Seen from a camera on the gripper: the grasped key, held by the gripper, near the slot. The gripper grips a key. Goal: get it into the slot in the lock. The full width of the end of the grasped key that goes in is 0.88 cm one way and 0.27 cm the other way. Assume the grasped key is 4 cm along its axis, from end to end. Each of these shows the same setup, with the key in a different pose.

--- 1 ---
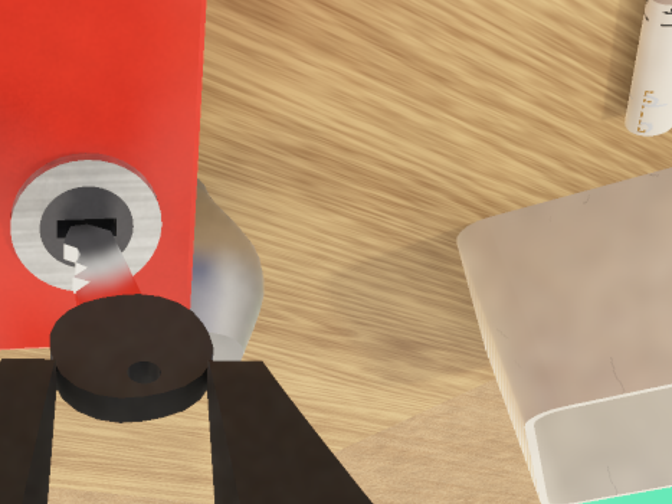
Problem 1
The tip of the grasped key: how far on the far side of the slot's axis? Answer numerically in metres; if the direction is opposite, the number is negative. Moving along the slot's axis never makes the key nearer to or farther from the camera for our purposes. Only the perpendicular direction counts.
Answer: +0.0004
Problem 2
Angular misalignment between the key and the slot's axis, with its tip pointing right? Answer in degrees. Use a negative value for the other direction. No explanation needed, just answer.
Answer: -9
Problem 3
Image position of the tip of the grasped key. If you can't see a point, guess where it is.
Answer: (79, 232)
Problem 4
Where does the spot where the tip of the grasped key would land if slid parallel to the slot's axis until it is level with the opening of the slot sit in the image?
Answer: (78, 231)
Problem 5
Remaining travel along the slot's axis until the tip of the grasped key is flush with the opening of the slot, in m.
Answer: 0.0004 m

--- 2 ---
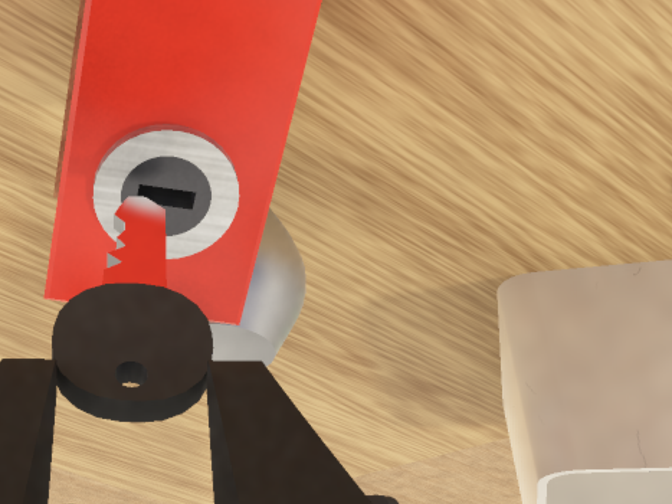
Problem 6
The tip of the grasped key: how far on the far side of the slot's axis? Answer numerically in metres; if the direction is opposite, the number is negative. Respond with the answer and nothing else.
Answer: -0.0021
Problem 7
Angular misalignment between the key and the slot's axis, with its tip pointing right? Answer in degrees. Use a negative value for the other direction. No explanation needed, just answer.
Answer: +1
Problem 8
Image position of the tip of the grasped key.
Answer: (136, 203)
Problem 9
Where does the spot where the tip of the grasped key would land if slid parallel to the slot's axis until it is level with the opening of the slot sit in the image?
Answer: (136, 186)
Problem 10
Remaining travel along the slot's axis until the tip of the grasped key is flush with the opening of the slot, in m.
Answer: 0.0058 m

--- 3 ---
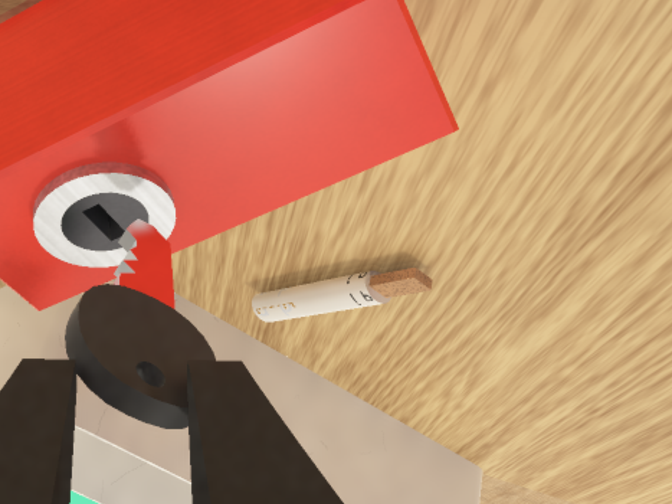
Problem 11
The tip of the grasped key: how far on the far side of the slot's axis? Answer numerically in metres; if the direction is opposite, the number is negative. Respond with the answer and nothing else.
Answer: -0.0045
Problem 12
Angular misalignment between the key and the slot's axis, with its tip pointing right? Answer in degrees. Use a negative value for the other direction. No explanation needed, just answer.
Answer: +4
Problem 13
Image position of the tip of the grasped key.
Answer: (141, 228)
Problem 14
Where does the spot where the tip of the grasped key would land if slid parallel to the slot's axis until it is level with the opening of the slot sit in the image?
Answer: (137, 200)
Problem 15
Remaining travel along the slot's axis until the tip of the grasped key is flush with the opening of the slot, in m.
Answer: 0.0059 m

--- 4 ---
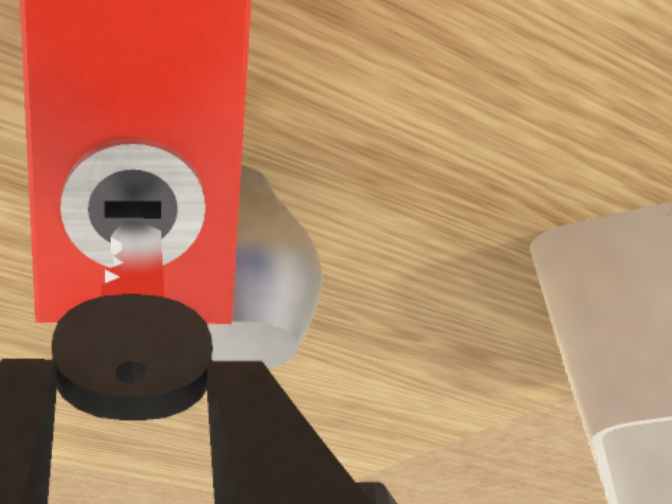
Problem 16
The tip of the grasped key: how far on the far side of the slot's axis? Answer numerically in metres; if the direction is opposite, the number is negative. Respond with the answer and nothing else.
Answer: 0.0000
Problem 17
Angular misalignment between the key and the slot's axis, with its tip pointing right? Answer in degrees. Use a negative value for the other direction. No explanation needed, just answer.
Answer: 0
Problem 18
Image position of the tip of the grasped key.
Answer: (132, 228)
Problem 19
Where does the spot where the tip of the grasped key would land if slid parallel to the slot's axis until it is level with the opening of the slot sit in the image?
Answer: (132, 209)
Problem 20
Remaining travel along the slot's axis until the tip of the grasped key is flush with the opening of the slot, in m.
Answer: 0.0061 m
